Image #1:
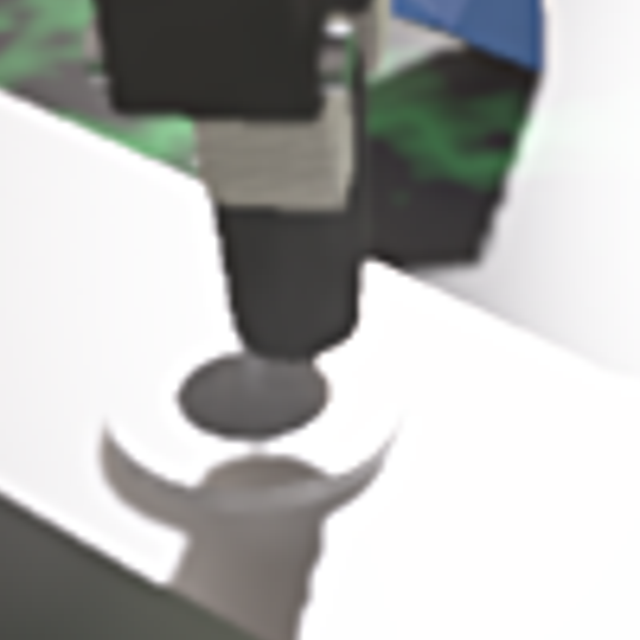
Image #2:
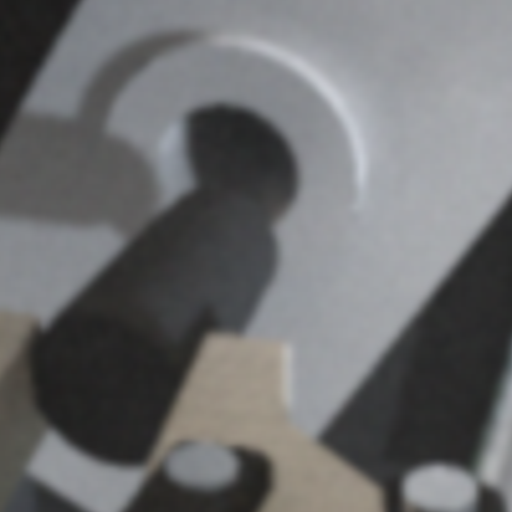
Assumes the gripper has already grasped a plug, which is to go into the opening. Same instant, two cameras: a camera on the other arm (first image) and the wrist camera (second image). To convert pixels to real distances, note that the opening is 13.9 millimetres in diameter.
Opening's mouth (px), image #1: [254, 394]
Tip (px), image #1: [296, 316]
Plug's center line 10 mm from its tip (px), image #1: [289, 225]
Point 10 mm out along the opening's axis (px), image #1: [248, 299]
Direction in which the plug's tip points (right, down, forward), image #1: [0.07, 0.75, 0.66]
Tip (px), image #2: [219, 245]
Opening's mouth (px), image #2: [228, 171]
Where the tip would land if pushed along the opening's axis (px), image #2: [240, 208]
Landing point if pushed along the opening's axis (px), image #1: [300, 389]

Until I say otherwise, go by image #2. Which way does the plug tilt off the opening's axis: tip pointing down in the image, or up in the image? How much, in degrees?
0 degrees

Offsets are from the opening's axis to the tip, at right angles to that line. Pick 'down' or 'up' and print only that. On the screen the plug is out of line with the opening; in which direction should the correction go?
up

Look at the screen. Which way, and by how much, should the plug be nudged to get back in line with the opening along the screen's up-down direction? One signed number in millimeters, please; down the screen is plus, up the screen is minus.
-3.9 mm

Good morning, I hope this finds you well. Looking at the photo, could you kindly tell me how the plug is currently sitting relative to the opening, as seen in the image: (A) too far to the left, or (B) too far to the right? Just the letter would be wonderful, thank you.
B

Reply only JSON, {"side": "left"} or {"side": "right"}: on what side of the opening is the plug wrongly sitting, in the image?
{"side": "right"}

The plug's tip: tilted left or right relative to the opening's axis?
Right

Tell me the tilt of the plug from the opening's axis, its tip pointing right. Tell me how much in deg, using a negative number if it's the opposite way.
+5

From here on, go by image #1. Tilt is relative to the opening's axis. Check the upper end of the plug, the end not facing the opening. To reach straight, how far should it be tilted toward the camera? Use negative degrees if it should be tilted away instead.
-5°
